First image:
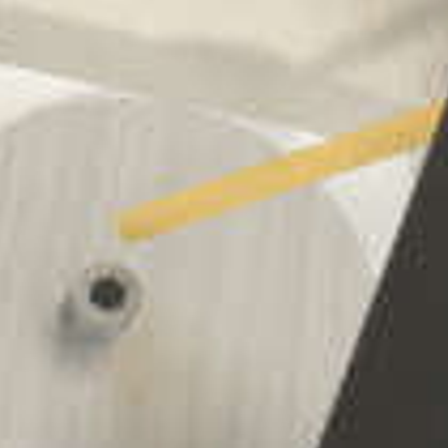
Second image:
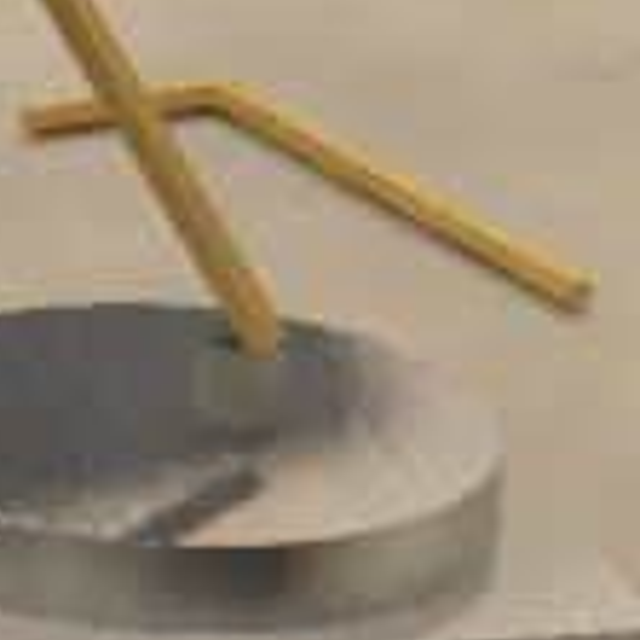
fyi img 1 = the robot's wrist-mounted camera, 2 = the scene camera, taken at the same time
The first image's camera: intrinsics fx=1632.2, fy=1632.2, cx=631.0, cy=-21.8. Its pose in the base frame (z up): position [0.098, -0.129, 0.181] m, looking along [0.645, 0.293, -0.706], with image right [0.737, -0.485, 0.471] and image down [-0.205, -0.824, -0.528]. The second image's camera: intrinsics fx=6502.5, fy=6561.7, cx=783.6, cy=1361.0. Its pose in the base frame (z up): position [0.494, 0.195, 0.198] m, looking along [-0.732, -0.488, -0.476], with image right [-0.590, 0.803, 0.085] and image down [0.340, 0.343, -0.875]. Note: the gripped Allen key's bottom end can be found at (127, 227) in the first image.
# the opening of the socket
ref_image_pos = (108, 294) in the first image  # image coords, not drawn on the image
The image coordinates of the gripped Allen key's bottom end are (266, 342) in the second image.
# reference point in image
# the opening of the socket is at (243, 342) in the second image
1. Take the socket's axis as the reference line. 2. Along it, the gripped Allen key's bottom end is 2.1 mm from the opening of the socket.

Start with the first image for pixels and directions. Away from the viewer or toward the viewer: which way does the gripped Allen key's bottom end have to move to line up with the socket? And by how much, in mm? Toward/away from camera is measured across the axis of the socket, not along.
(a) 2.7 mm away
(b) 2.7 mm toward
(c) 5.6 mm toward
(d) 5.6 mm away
c
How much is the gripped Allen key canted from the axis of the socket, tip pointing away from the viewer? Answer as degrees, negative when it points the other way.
-12
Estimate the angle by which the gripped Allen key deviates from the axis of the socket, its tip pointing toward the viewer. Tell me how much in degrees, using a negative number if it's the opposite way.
12
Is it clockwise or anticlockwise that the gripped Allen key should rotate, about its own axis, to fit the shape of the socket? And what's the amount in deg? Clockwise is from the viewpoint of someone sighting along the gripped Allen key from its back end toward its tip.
Can't tell exactly from this view: somewhere between 17° clockwise and 12° anticlockwise. A closer look or another angle would help.
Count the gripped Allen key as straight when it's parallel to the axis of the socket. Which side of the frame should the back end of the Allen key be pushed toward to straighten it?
Left
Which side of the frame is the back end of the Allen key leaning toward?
Right
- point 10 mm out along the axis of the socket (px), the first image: (136, 249)
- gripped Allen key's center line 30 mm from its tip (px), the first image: (387, 138)
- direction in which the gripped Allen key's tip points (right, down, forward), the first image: [-0.86, 0.31, 0.39]
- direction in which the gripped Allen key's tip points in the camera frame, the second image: [0.41, 0.69, 0.60]
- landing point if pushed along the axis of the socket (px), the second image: (265, 371)
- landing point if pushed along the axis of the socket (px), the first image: (121, 237)
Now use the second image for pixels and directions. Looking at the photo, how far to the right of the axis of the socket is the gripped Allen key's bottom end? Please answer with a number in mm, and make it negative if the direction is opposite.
1.6
